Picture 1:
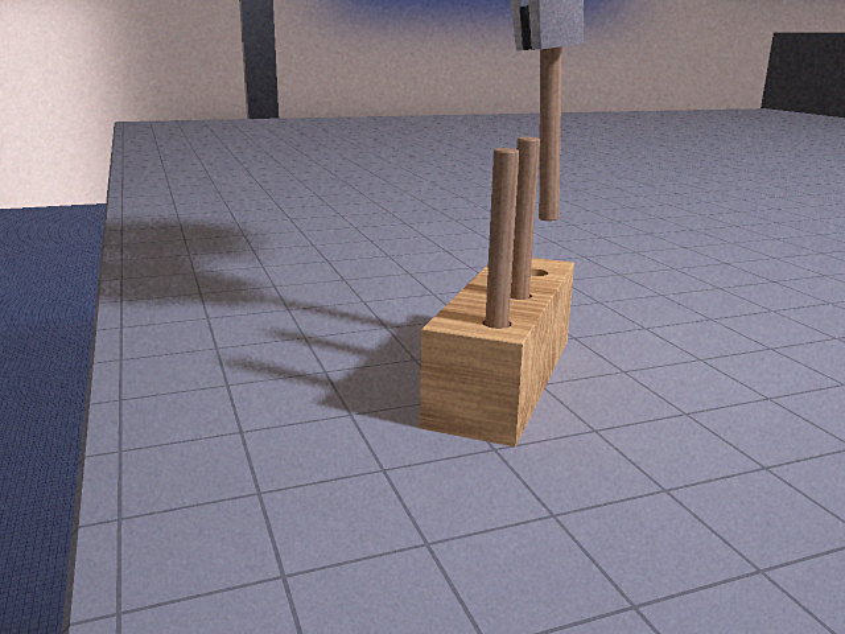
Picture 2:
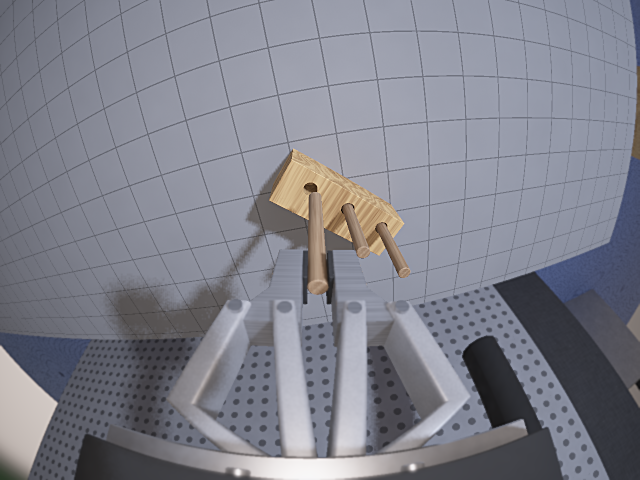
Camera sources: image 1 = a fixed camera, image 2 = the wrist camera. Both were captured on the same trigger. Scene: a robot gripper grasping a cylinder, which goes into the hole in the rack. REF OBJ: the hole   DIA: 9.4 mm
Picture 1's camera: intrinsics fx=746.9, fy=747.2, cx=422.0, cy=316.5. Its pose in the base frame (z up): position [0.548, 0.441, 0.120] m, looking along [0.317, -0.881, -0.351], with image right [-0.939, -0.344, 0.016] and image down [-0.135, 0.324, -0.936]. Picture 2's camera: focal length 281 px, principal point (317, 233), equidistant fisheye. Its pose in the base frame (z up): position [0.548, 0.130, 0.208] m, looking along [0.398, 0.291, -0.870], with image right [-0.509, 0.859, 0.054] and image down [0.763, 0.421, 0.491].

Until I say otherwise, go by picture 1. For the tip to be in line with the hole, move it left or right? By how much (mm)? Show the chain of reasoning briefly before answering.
Tip at (548, 219), hole at (536, 272)
Gap along the axis ≈ 21.4 mm
Pushed straight in, it lands at (544, 273)
Its miss has a component of 8.7 px right
Scale that way ≈ 2.62 px/mm
Offset = 8.7 / 2.62 = 3.3 mm
Answer: left, 3.3 mm
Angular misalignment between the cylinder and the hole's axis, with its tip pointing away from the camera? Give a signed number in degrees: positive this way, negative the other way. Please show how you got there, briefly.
If it were straight, the cylinder would be seen about 77° from end-on
It's seen about 78° from end-on
Its tail end leans 78 - 77 = 1° away from the camera, so its tip points toward the camera
Answer: -1
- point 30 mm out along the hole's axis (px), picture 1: (541, 195)
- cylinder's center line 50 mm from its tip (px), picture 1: (550, 79)
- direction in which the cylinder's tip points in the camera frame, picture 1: [0.04, 0.94, 0.33]
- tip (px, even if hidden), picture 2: (315, 197)
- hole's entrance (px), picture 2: (310, 189)
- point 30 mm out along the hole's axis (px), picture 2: (312, 207)
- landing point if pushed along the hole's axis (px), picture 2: (313, 185)
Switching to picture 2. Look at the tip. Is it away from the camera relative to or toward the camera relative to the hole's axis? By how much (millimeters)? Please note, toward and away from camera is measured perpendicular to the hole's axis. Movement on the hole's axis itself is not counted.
toward, 2.6 mm
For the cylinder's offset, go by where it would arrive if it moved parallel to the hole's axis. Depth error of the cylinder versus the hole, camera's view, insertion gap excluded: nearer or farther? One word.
nearer
